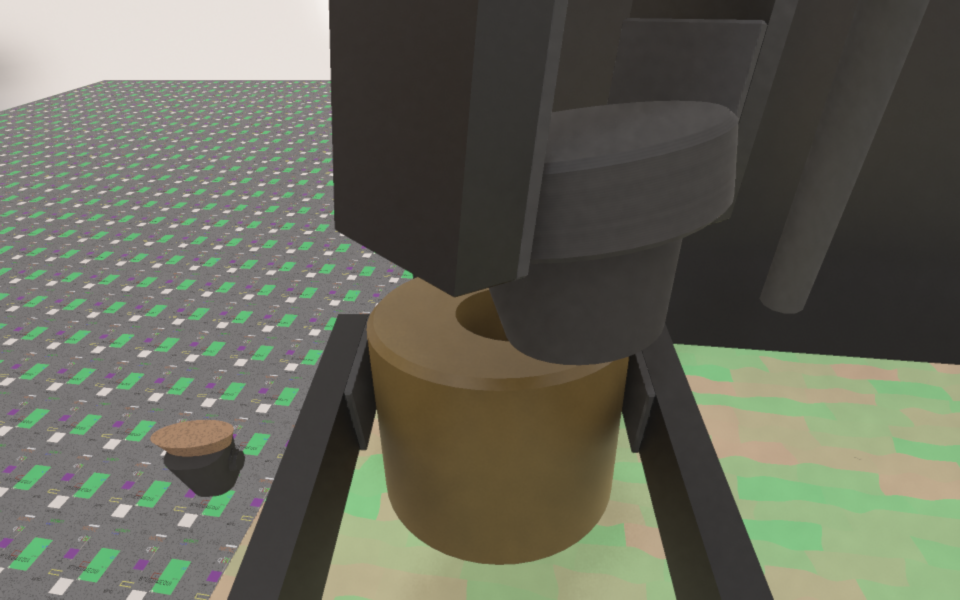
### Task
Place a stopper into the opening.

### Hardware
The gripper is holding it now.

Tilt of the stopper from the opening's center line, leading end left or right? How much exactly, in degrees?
8° right
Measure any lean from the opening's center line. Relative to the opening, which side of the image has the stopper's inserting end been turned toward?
Right
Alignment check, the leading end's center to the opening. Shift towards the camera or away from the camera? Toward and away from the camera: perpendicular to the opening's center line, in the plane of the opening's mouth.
Away
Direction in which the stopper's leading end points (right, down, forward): [0.16, 0.88, 0.44]
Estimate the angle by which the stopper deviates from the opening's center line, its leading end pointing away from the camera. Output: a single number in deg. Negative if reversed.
2
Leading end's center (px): (582, 320)
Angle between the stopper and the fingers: 15°
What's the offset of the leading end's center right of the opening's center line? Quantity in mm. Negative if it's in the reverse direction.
13.9
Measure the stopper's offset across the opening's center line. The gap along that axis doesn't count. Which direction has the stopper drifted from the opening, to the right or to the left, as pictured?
It has drifted to the right.
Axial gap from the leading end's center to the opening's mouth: 21.0 mm
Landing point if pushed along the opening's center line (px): (574, 420)
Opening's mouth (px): (515, 311)
